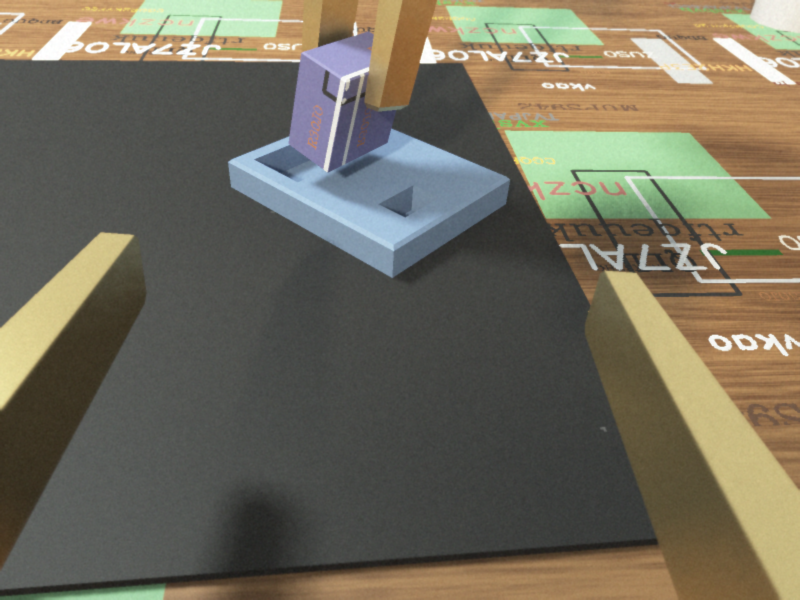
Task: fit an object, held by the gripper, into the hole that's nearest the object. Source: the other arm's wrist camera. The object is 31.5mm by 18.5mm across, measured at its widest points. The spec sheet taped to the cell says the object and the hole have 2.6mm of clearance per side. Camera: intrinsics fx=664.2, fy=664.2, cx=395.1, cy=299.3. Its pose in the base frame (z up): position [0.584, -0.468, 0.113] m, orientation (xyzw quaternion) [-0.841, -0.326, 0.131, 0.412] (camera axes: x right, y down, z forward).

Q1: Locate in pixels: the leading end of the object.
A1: (339, 144)
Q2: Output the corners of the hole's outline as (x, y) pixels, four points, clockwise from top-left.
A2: (253, 159), (325, 129), (369, 149), (297, 182)
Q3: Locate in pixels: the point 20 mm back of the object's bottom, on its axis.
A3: (349, 94)
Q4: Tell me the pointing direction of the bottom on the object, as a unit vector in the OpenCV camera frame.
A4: [-0.23, 0.67, 0.71]
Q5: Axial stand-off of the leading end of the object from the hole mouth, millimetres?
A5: 10.3 mm
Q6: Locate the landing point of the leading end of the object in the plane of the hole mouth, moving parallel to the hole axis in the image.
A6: (339, 171)
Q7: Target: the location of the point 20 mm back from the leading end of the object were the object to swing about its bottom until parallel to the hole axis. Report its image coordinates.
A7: (338, 88)
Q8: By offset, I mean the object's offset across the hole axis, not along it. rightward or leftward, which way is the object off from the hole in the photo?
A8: rightward
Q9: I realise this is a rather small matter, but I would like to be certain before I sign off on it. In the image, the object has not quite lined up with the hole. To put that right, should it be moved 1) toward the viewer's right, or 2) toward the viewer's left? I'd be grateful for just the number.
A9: 2
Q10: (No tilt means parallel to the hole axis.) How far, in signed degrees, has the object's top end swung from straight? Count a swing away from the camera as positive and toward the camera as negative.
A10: -9°
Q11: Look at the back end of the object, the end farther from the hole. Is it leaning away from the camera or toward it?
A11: Toward it
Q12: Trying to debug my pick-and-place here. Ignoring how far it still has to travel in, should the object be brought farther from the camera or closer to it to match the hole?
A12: Farther
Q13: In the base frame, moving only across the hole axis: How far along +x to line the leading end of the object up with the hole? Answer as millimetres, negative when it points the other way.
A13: -16.1
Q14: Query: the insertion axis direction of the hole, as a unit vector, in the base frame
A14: [0.00, 0.00, -1.00]
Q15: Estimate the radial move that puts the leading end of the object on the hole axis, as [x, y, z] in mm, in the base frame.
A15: [-16.1, 2.2, 0.0]
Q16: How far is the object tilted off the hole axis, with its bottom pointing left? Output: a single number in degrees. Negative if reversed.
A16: 10
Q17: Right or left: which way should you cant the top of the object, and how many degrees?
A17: Left, 10 degrees
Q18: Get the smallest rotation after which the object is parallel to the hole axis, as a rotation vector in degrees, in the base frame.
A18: [1, -13, 0]
